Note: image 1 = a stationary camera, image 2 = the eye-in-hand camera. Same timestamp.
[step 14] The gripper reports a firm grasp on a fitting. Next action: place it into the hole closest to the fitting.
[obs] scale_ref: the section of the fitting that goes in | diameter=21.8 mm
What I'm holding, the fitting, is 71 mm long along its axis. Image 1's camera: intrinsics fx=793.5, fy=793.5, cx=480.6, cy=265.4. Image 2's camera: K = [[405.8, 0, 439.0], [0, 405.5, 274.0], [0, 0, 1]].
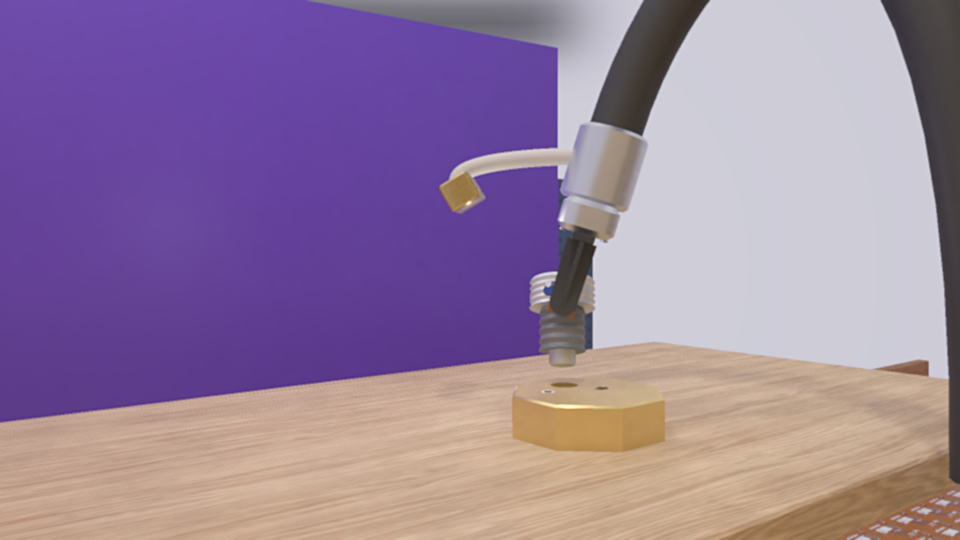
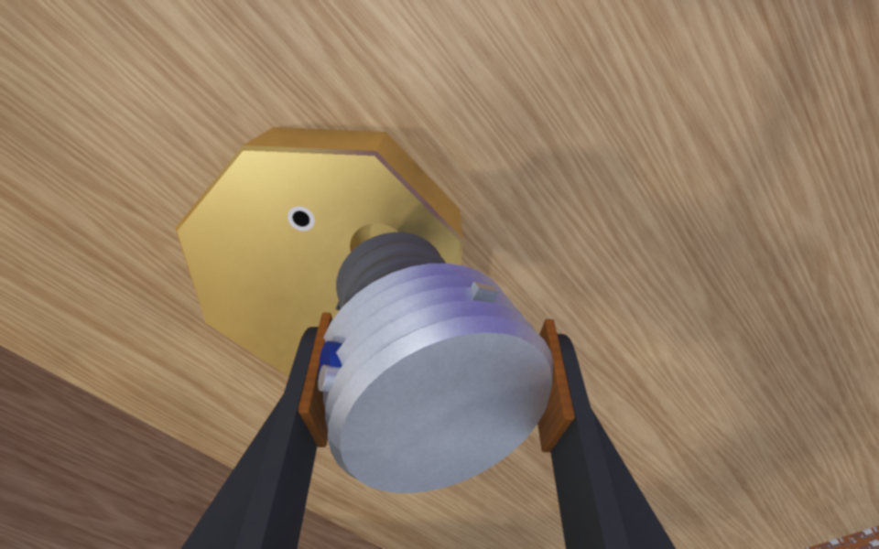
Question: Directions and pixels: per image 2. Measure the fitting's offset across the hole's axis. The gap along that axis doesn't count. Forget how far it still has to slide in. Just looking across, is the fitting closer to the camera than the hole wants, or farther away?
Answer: closer

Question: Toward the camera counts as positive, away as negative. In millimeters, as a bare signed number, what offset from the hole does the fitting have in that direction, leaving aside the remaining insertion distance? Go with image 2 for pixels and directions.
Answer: 2.4

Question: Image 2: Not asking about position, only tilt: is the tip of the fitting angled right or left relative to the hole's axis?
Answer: Left
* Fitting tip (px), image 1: (562, 365)
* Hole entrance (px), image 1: (564, 385)
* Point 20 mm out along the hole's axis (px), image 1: (564, 360)
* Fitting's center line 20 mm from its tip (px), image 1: (562, 340)
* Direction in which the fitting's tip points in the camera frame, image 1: [-0.03, 0.96, -0.29]
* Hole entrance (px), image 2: (378, 249)
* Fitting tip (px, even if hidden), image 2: (385, 265)
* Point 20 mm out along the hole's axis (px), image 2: (371, 275)
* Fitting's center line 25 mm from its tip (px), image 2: (402, 304)
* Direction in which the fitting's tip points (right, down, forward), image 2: [-0.32, -0.50, 0.80]
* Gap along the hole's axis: 15.1 mm
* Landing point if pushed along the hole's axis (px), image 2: (389, 246)
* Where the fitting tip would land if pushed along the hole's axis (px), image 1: (562, 383)
